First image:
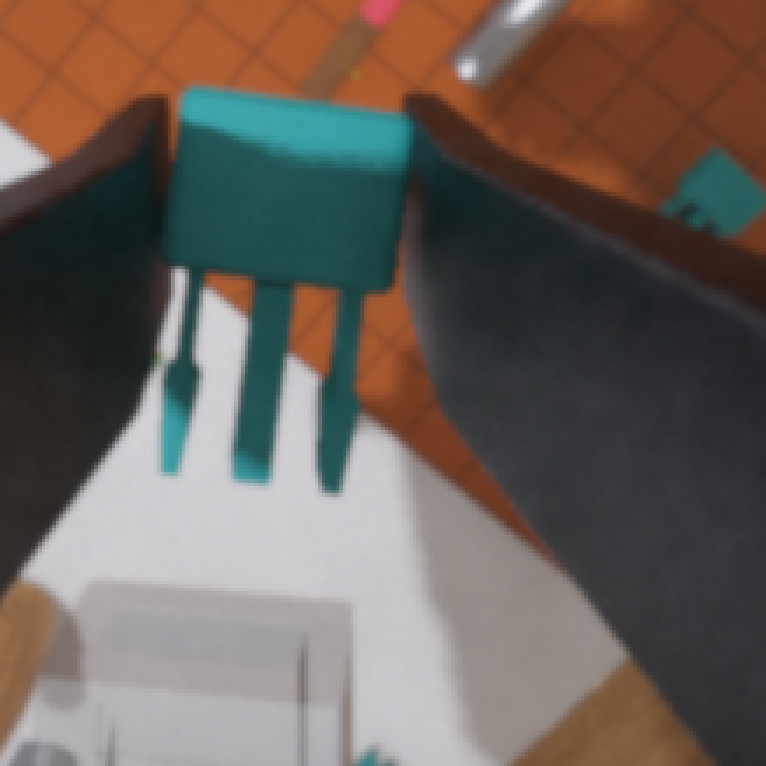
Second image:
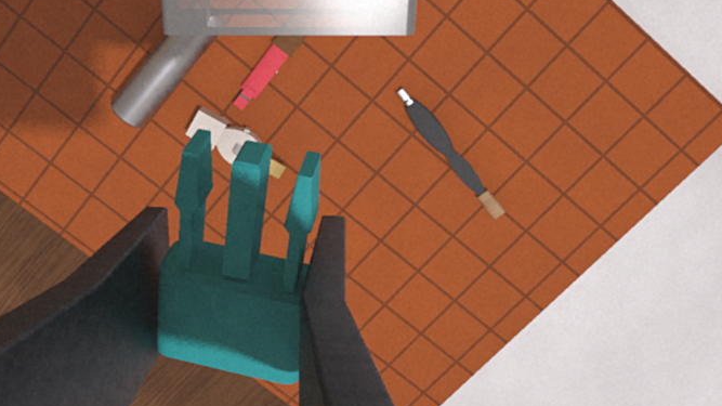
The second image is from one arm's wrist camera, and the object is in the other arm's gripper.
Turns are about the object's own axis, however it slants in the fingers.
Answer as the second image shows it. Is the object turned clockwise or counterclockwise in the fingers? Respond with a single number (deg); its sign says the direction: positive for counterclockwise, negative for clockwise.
-4
